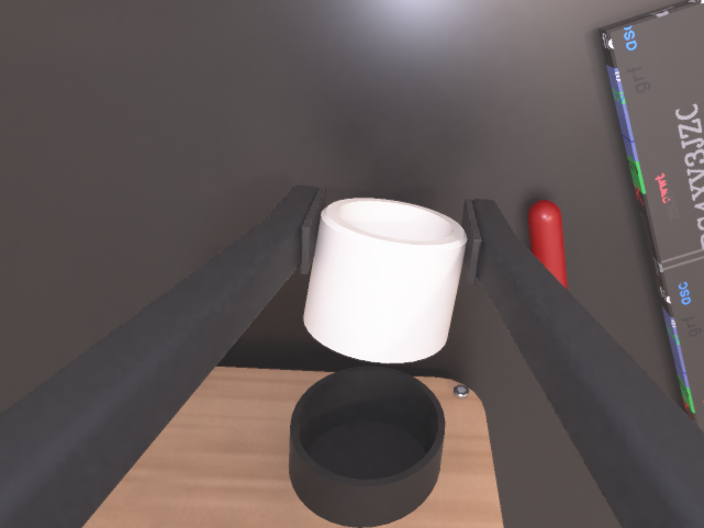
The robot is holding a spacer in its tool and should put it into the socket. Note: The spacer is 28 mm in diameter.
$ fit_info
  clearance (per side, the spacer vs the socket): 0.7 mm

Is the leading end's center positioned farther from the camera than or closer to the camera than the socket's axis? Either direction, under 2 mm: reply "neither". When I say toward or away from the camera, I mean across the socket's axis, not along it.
closer

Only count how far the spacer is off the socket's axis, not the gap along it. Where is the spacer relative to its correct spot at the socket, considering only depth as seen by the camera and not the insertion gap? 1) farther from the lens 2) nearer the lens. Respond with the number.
2
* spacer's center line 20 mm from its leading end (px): (395, 224)
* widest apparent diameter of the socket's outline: 140 px
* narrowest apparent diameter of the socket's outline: 109 px
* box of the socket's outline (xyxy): [297, 370, 438, 479]

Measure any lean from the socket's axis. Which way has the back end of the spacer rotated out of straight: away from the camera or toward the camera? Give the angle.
Away from the camera, 8°

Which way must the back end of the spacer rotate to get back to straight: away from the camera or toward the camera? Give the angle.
Toward the camera, 8°

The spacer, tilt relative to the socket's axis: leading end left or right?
left

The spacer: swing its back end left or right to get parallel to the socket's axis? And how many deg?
left, 6°
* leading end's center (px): (376, 322)
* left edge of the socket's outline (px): (298, 416)
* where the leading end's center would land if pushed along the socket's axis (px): (368, 427)
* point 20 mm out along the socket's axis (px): (375, 337)
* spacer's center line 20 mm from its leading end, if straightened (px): (384, 228)
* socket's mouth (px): (369, 418)
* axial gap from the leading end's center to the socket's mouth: 25 mm
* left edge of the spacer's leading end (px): (304, 311)
